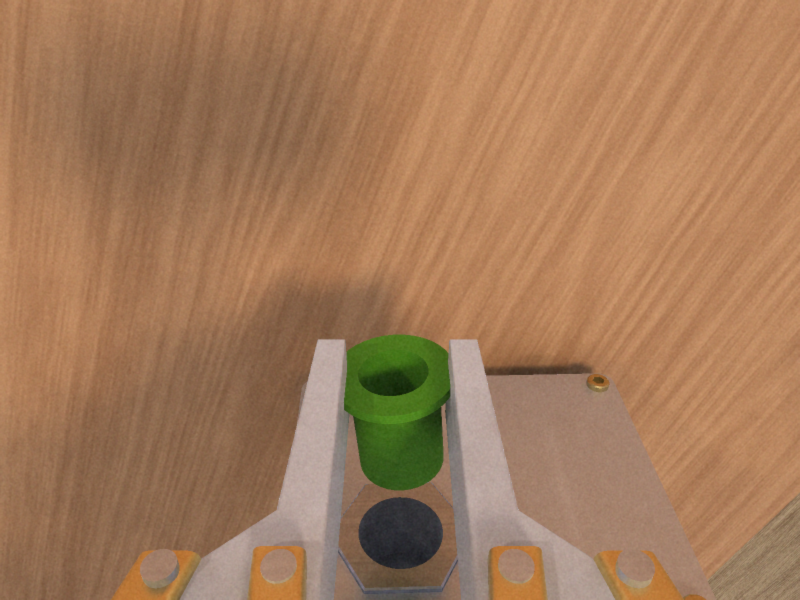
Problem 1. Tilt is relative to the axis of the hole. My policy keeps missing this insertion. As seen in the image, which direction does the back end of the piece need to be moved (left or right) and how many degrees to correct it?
Right, 4 degrees
